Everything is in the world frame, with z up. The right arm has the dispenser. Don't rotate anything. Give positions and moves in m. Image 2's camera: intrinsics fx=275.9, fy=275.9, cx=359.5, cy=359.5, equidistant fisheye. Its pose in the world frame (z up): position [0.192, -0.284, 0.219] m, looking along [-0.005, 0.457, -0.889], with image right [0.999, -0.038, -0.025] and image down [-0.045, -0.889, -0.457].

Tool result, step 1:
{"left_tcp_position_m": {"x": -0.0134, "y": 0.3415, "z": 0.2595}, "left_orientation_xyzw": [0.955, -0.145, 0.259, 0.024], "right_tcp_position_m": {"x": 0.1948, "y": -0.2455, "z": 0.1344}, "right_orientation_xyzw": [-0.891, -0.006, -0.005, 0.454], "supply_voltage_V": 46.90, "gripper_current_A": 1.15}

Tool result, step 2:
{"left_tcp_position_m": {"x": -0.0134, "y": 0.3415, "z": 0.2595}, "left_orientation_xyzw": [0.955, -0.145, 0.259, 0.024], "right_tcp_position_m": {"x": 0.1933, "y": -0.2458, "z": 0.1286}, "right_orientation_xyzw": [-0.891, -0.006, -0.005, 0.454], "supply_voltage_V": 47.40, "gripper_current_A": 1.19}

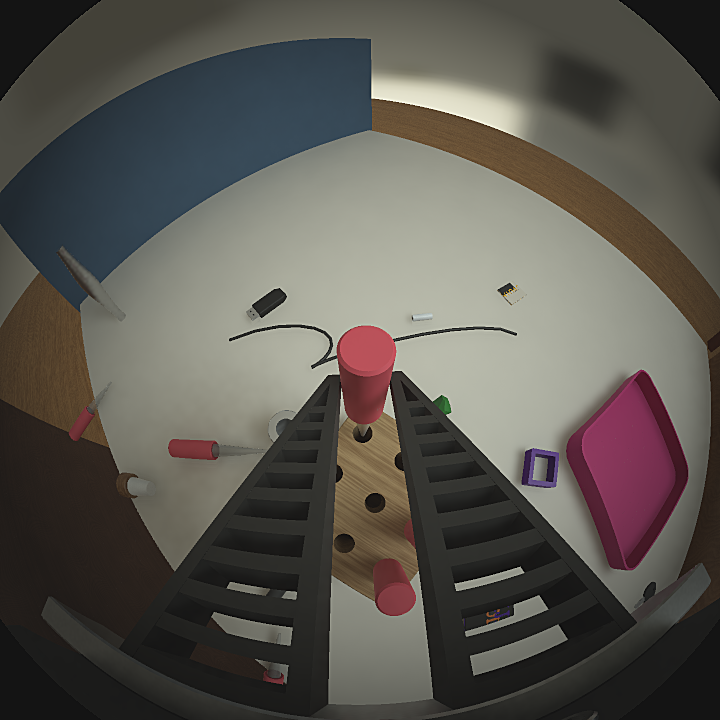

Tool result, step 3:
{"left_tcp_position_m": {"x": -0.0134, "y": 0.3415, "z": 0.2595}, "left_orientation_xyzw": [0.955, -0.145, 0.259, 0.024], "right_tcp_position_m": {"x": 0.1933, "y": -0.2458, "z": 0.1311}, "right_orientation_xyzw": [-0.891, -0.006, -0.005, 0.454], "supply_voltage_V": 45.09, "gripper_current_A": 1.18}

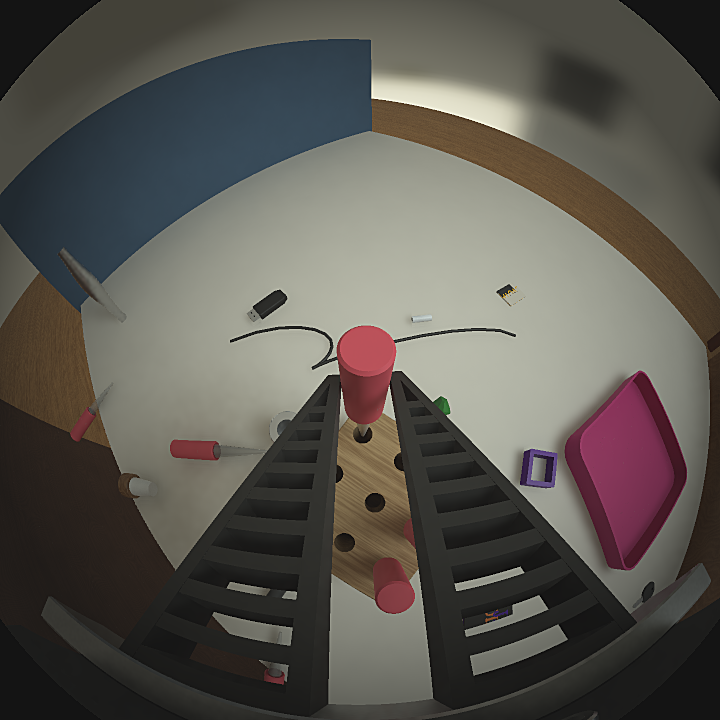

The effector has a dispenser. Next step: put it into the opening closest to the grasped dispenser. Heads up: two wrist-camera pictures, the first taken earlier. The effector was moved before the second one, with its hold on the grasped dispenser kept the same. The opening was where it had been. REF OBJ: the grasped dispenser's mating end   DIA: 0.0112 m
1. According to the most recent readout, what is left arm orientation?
[0.955, -0.145, 0.259, 0.024]
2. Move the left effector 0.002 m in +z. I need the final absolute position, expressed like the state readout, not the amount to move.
{"x": -0.0134, "y": 0.3415, "z": 0.2615}
